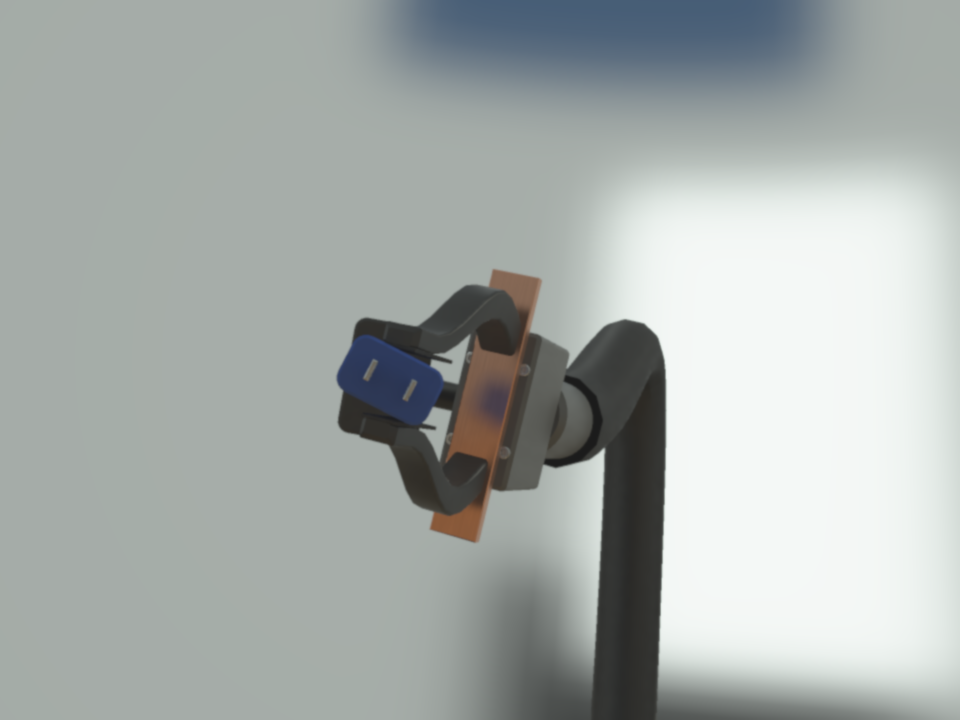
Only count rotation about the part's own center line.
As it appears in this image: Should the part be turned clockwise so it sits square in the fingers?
No
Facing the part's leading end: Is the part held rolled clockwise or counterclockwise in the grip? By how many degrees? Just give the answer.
Clockwise, 14°
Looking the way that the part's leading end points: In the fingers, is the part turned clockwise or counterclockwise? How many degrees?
Counterclockwise, 14°
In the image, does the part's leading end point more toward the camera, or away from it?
Toward
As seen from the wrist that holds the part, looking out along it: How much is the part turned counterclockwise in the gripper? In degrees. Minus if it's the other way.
+14
